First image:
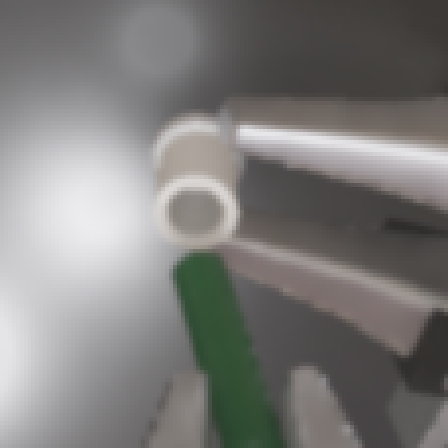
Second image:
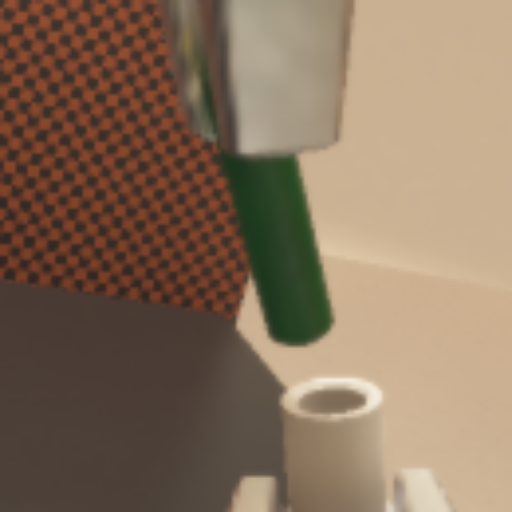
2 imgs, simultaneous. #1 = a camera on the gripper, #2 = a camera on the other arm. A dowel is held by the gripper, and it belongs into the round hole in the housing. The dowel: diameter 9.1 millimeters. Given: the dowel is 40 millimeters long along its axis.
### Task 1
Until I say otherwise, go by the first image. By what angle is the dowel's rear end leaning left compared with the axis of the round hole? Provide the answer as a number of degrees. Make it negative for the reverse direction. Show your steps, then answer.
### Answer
Tip at [197, 266]
30 mm back along its center line: [241, 407]
If it were straight, that would be at [194, 378]
The difference has a component of 49.5 px right
At about 7.07 px/mm, that's 49.5 / 7.07 = 7.0 mm
Its rear end leans asin(7.0 / 30) = 13° that way, so its tip points left
=> -13
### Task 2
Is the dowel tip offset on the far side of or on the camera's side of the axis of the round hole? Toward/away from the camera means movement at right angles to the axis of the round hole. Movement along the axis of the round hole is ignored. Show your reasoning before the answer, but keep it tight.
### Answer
The first image: tip at [197, 266], round hole at [195, 213]
The second image: tip at [302, 331], round hole at [331, 397]
Let g be the gap along the axis, d the offset away from the first image's camera, and s the offset to the right in the first image
s ≈ 0.6 mm
In the first image it looks 8.5 mm out along the axis: 0.48 g + 0.88 d = 8.5
In the second image it looks 9.1 mm out along the axis: 0.91 g - 0.12 d - 0.39 s = 9.1
Solving: g = 10.8 mm, d = 3.8 mm
=> far side
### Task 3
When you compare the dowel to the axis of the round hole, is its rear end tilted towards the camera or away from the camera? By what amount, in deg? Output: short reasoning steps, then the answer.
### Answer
Tip at [197, 266]
30 mm back along its center line: [241, 407]
If it were straight, that would be at [194, 378]
The difference has a component of 34.9 px away from the camera
At about 5.49 px/mm, that's 34.9 / 5.49 = 6.4 mm
Its rear end leans asin(6.4 / 30) = 12° that way, so its tip points towards the camera
=> 12° away
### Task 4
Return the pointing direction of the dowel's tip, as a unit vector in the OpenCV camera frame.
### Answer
[-0.23, -0.69, 0.69]
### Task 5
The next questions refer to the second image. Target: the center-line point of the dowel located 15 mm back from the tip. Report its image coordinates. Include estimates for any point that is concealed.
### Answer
[279, 238]
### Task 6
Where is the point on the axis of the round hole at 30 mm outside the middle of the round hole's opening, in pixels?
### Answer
[320, 186]
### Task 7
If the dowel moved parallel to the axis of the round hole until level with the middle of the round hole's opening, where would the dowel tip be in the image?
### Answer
[306, 403]
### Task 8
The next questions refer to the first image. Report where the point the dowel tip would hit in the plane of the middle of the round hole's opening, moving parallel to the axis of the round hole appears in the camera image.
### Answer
[198, 233]
